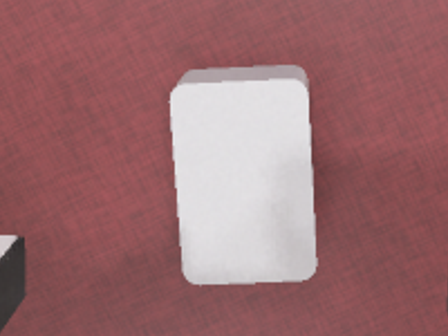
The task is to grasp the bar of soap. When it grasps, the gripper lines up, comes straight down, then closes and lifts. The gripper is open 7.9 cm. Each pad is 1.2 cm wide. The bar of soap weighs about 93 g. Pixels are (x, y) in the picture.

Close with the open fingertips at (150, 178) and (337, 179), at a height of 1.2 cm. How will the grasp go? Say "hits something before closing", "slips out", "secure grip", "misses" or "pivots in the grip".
secure grip
